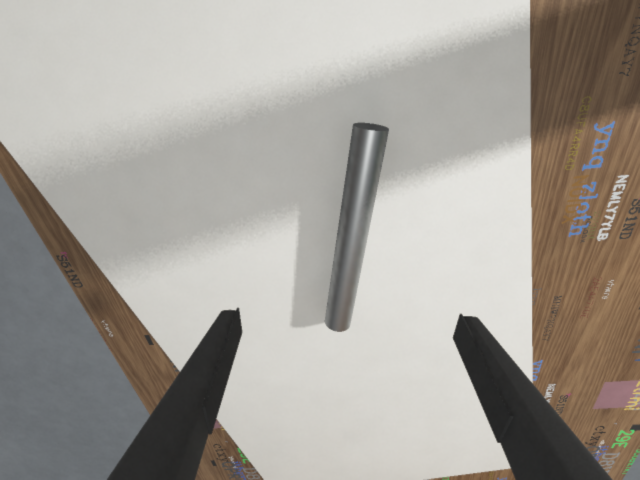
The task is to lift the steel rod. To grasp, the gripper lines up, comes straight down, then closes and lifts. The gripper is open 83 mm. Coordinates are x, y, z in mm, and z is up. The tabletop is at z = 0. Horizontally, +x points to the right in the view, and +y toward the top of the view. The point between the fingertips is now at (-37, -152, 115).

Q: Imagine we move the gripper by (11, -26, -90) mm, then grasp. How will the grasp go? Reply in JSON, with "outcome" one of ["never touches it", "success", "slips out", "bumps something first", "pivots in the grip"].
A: {"outcome": "never touches it"}

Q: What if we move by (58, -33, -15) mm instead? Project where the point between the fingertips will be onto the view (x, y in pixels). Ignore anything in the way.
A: (465, 354)

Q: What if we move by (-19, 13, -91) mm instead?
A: (309, 199)

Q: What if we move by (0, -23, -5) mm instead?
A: (345, 355)

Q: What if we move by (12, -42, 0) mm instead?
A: (370, 392)

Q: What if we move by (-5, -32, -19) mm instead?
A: (332, 343)

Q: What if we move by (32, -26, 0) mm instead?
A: (421, 369)

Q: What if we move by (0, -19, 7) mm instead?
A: (346, 371)
